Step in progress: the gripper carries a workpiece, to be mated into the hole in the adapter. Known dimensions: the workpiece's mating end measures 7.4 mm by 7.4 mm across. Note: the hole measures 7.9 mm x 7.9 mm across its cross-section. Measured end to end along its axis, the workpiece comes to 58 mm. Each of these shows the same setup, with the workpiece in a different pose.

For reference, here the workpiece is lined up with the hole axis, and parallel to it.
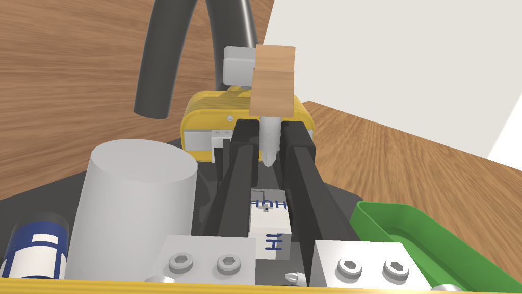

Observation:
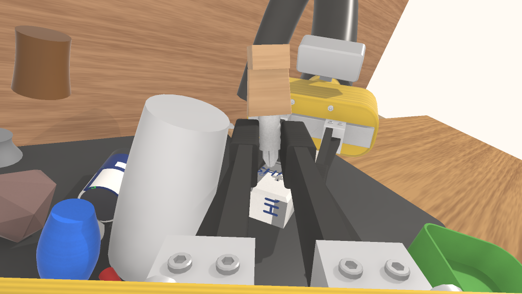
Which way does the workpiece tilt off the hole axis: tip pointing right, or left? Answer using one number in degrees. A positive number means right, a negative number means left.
9
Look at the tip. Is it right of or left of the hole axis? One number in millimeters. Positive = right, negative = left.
-5
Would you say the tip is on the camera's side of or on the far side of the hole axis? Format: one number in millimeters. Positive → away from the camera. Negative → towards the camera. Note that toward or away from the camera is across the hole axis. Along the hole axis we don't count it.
-14
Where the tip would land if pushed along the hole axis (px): [267, 189]
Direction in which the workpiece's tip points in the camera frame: [0.03, 0.97, 0.26]
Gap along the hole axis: 13 mm
